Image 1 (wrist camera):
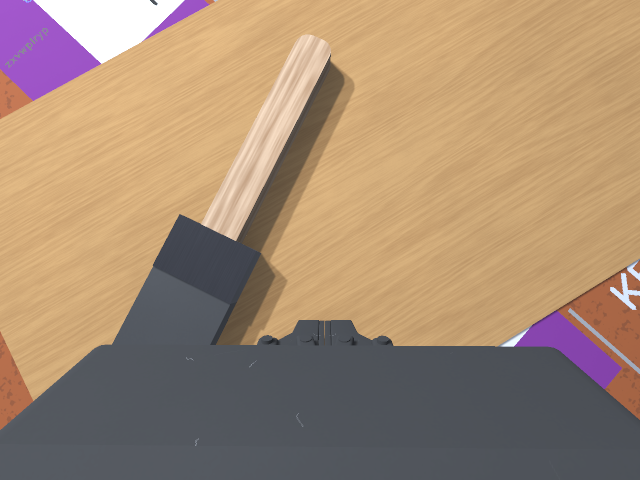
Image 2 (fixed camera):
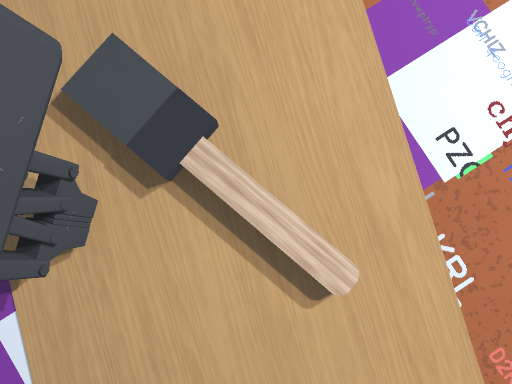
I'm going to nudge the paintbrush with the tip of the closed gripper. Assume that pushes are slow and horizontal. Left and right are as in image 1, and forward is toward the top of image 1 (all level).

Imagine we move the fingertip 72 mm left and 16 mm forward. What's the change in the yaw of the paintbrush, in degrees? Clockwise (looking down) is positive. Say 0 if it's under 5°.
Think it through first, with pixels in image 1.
The push goes from (324, 333) to (169, 297).
In image 1, it goes mostly left.
The center of mass is at (224, 230).
The push's line passes below the center of mass.
Pushing left, below the center of mass, turns it clockwise.
Answer: 25
